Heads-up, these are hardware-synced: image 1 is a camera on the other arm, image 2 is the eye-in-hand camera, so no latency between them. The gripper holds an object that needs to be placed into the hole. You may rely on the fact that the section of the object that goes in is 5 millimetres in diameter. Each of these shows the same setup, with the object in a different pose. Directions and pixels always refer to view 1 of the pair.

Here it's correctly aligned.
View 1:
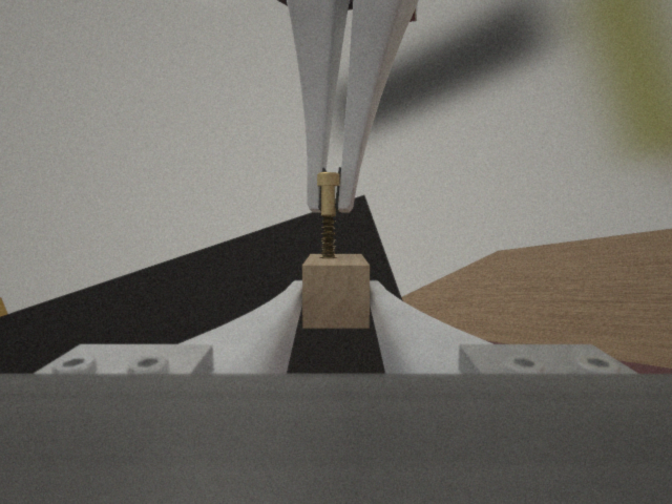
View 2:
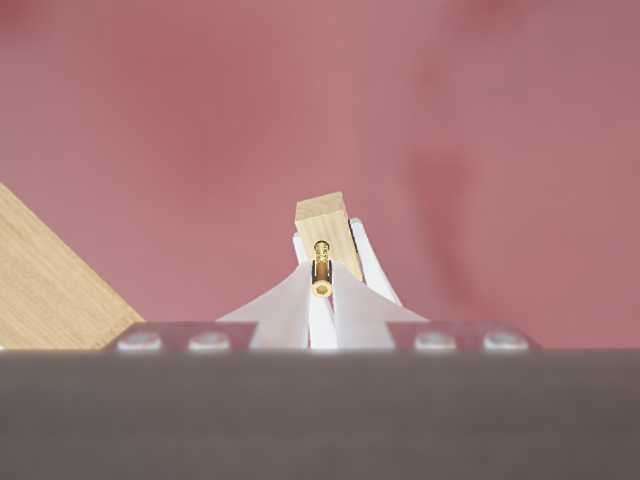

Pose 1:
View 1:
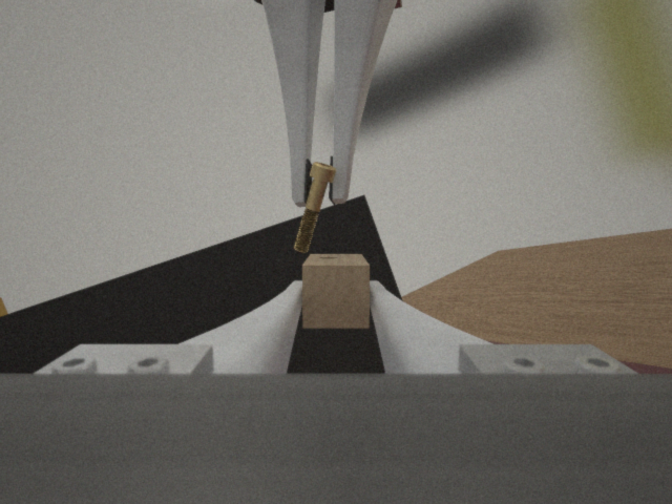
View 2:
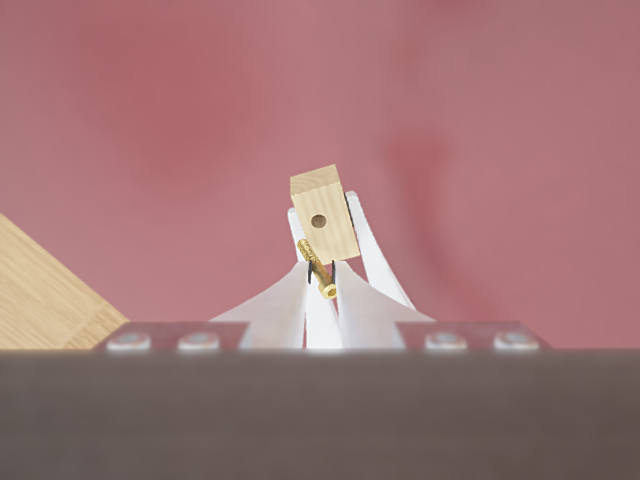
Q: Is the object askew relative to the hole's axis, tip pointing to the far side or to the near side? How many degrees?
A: 15° to the far side

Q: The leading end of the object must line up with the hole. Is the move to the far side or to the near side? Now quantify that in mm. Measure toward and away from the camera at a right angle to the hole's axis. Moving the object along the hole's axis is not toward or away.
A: 5.2 mm to the far side

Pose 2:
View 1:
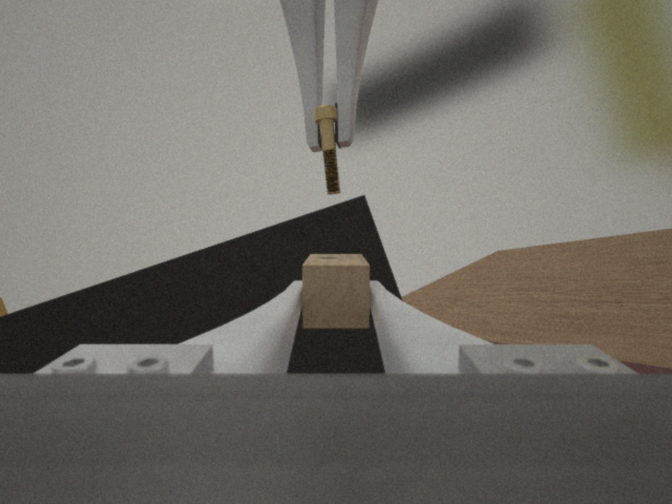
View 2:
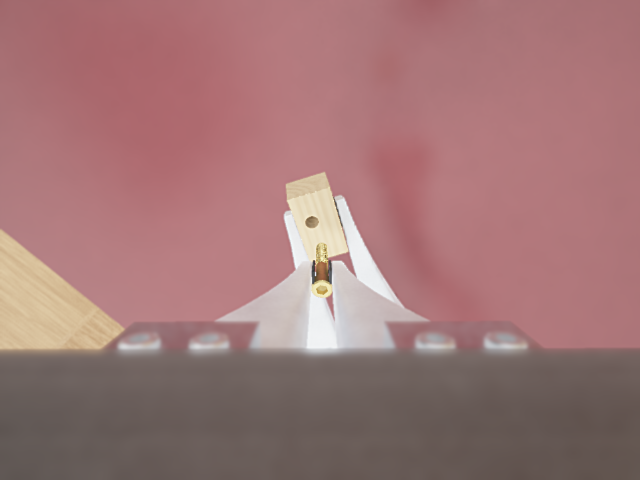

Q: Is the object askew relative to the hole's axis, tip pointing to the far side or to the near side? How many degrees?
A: 3° to the near side

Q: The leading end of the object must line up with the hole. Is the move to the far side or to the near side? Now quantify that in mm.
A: 0.7 mm to the far side

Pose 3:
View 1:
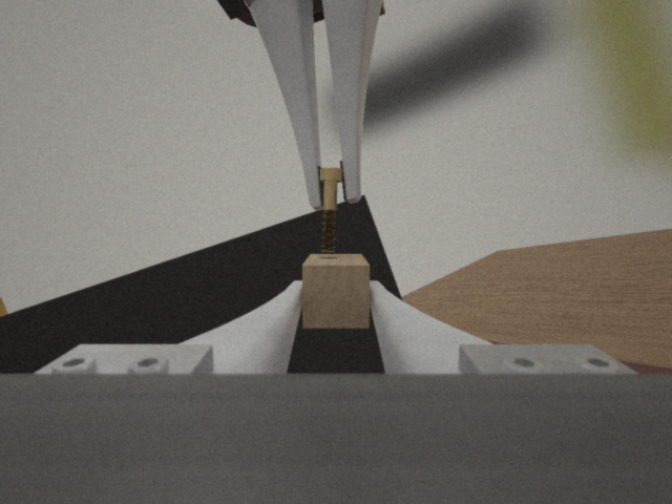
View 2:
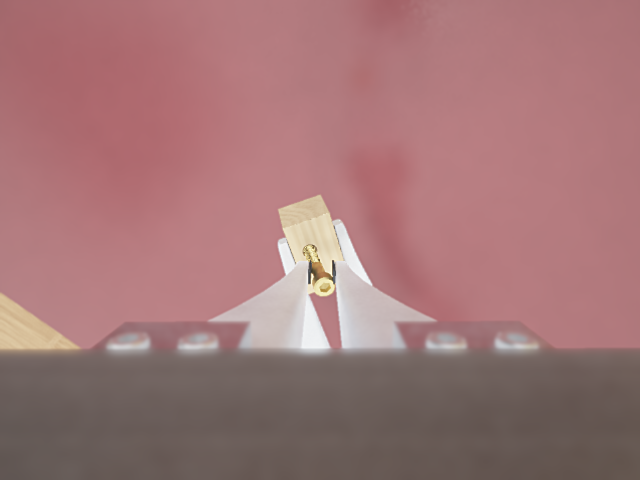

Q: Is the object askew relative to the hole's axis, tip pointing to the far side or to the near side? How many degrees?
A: 3° to the near side

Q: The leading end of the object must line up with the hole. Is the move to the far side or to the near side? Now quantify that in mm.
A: 1.8 mm to the near side

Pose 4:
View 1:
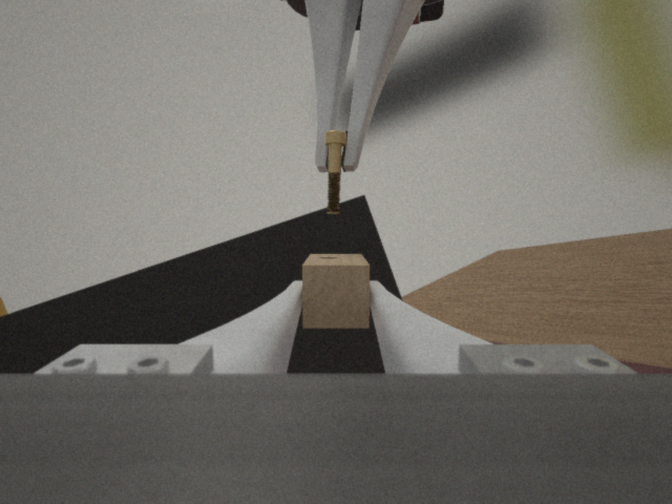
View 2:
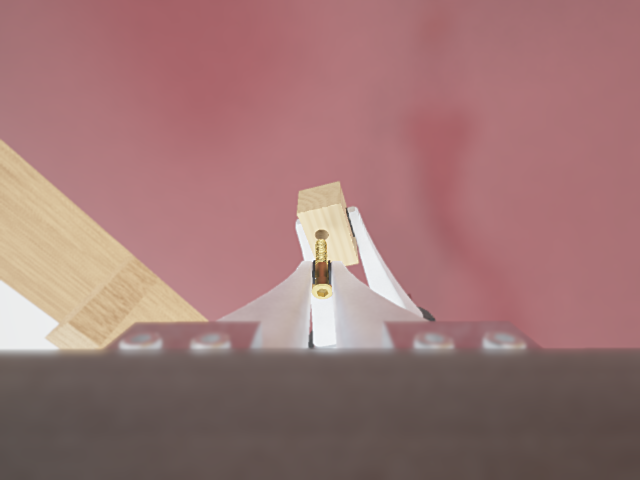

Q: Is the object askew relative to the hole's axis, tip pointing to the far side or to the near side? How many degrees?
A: 2° to the near side

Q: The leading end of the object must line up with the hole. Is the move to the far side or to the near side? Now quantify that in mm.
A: 7.3 mm to the near side

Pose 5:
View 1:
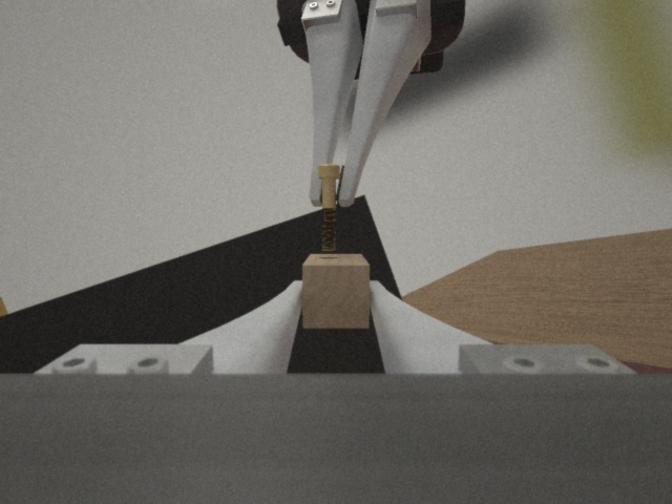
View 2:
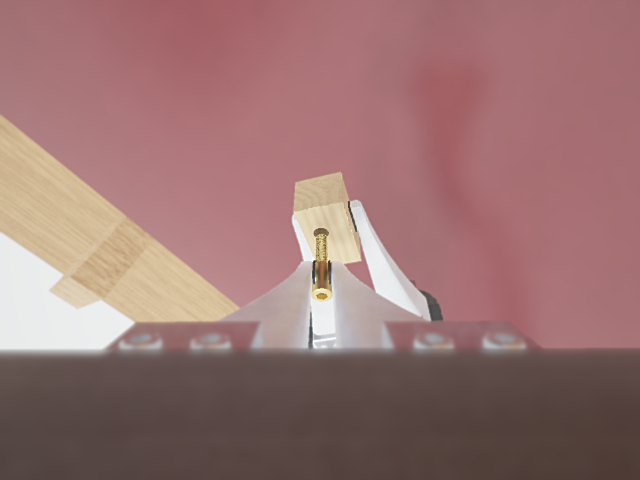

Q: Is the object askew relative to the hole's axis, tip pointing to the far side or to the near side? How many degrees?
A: 0°

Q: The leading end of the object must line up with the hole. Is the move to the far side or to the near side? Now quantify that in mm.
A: 0.2 mm to the far side
